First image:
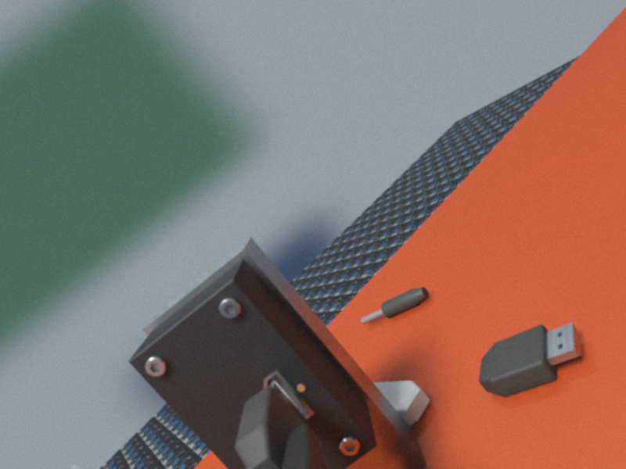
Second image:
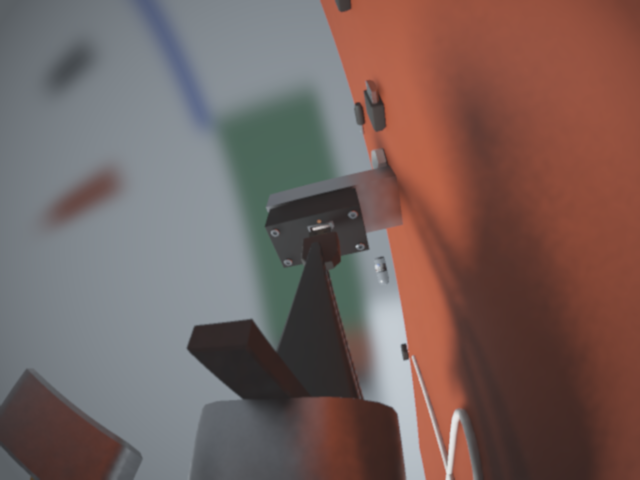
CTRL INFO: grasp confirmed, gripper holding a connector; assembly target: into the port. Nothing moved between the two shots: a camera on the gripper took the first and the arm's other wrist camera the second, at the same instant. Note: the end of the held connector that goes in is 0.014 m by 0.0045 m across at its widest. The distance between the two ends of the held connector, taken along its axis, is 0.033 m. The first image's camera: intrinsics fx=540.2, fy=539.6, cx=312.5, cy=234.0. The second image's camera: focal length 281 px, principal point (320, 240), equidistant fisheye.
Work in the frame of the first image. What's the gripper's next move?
It's lined up and straight, so push it straight in.
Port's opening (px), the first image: (285, 399)
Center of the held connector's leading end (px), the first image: (284, 405)
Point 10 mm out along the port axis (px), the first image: (284, 418)
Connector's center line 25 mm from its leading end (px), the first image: (280, 462)
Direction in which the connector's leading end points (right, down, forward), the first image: [-0.01, -0.18, 0.98]
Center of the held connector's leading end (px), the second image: (321, 231)
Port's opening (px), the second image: (321, 228)
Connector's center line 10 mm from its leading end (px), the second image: (321, 241)
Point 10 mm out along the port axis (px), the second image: (321, 237)
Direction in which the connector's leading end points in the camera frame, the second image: [0.00, -0.59, 0.81]
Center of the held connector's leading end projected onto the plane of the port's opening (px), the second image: (321, 228)
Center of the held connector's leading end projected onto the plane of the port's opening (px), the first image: (285, 398)
